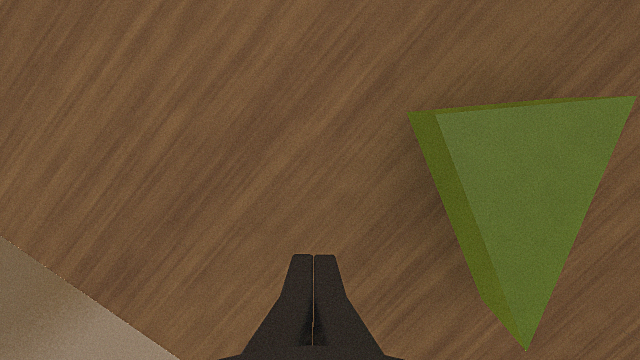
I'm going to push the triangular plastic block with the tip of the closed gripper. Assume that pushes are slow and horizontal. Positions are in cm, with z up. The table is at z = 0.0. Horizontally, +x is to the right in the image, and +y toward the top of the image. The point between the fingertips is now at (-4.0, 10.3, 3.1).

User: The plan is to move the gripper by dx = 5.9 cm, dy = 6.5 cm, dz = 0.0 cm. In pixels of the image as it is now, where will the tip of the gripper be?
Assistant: (476, 113)

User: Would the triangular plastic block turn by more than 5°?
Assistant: Yes
